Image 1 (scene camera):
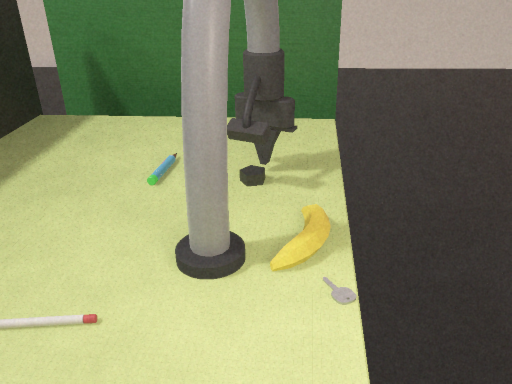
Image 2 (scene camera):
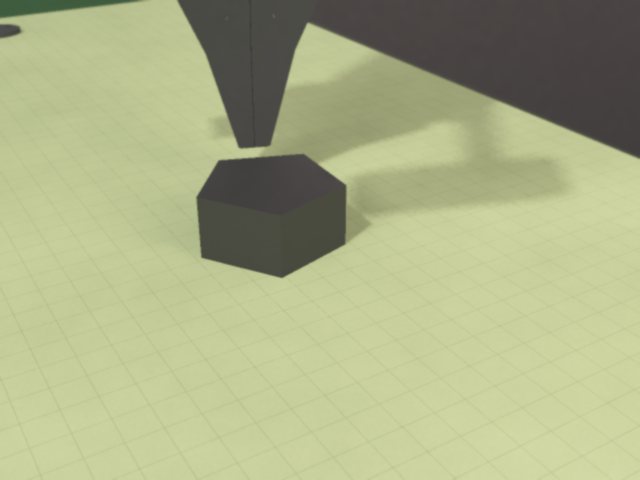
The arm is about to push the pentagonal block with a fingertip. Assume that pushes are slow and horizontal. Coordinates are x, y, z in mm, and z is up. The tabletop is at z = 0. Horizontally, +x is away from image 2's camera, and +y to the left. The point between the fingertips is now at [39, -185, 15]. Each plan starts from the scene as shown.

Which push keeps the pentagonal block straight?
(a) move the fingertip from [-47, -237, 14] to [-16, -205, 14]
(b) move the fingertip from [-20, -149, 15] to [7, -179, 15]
(a)

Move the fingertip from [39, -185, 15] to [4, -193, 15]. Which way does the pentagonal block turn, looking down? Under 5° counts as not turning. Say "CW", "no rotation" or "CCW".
no rotation

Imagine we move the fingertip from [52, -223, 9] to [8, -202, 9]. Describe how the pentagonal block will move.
It slides along with almost no turn.

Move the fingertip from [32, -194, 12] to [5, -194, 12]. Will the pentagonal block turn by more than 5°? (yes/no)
no

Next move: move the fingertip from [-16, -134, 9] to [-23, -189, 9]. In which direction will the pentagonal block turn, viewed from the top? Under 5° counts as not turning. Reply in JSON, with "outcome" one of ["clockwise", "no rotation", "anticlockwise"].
{"outcome": "anticlockwise"}

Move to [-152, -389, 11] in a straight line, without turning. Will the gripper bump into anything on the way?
Yes

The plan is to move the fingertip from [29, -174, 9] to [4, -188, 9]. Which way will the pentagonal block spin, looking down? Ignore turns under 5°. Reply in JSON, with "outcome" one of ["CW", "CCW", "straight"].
{"outcome": "straight"}

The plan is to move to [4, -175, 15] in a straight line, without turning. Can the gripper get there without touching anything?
No

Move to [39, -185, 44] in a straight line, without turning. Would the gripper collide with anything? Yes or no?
No

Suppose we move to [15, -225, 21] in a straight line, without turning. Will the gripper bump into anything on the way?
No

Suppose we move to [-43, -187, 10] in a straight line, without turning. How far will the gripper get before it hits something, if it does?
About 21 mm
